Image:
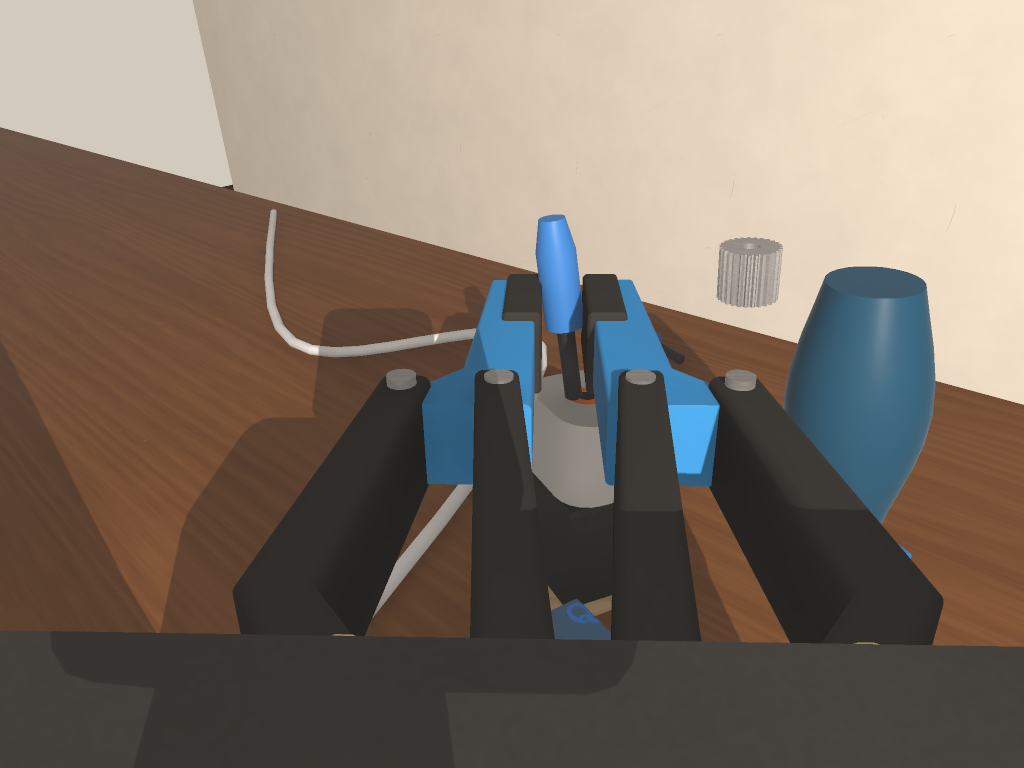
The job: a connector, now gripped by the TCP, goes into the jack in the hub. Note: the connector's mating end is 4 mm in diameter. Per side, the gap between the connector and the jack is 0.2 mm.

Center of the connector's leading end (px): (573, 397)
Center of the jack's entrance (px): (586, 395)
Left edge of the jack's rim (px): (577, 395)
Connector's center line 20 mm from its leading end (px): (563, 317)
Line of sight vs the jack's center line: 64°
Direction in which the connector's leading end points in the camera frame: [0.14, 0.89, 0.43]
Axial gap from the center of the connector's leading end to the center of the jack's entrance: 0.4 mm
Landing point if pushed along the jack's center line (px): (573, 399)
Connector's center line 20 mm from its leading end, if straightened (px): (577, 315)

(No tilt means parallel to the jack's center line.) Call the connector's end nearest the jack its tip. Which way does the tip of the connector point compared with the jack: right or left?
Right

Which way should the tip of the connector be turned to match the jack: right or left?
Left

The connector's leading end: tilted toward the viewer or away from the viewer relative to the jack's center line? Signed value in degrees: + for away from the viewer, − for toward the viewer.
1

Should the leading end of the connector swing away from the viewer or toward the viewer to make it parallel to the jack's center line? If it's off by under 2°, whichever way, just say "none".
none

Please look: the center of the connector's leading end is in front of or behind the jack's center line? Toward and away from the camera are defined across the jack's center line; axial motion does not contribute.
In front

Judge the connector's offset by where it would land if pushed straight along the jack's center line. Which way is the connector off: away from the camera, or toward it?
toward
